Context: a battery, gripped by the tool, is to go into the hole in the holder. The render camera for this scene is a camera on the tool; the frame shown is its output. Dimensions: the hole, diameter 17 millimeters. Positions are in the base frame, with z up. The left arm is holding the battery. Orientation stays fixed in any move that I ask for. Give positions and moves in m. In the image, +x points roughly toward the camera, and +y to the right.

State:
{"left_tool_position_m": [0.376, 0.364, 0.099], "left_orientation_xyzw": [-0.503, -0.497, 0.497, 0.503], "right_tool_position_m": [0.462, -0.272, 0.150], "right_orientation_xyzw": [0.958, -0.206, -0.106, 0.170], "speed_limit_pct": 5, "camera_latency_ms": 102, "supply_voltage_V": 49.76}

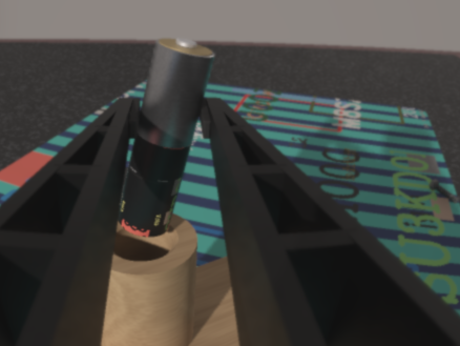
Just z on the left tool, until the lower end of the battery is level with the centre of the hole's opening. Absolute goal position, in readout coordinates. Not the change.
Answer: [0.376, 0.364, 0.096]
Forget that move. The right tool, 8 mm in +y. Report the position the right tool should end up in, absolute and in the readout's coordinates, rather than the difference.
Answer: [0.462, -0.264, 0.150]
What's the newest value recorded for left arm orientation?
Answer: [-0.503, -0.497, 0.497, 0.503]
